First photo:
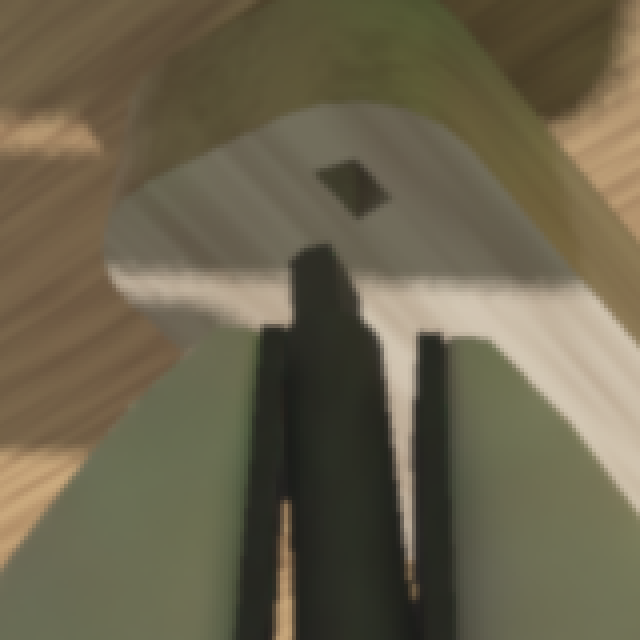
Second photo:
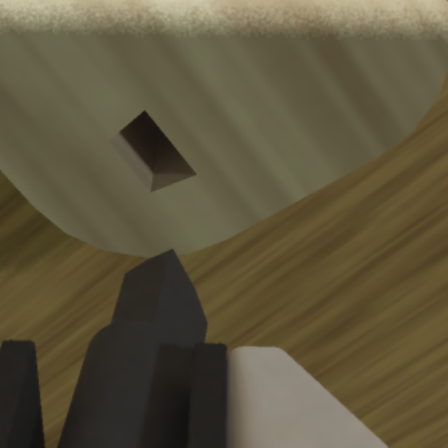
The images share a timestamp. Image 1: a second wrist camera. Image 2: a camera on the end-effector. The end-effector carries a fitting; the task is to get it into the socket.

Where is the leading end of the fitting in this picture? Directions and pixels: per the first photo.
[324, 259]

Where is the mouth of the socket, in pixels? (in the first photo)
[354, 187]

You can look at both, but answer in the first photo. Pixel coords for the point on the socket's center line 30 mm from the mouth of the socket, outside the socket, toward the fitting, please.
[349, 496]

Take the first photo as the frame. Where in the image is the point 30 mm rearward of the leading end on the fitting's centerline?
[352, 606]

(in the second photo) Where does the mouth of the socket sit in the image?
[150, 155]

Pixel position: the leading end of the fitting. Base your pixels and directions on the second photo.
[170, 272]

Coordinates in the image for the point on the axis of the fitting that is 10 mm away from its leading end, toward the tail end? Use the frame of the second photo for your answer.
[145, 380]

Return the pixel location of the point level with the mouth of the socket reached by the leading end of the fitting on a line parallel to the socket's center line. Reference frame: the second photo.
[179, 187]

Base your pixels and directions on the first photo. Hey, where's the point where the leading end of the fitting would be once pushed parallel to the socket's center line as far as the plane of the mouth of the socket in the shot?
[328, 161]

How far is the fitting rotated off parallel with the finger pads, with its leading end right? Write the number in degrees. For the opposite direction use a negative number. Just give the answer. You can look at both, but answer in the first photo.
-5.2

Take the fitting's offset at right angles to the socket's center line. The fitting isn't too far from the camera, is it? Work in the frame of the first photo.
No, it isn't.

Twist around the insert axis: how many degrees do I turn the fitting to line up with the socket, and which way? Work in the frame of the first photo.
11.4°, counterclockwise

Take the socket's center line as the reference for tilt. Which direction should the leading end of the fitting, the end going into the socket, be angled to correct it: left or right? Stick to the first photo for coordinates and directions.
right

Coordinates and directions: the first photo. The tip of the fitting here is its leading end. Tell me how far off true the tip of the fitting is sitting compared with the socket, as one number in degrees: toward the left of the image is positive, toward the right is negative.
5.0°

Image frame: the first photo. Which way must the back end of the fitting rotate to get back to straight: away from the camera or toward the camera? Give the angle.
Away from the camera, 3.4°

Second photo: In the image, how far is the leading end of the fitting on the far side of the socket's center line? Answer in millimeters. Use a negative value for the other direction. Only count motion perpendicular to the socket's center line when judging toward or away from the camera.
2.7

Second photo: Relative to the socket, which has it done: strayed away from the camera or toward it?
away
